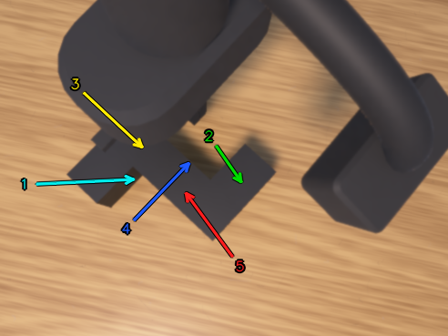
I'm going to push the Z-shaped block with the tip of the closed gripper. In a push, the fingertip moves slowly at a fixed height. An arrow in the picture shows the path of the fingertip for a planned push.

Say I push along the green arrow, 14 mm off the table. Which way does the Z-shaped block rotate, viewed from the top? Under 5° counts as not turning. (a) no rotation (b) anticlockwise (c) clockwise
c
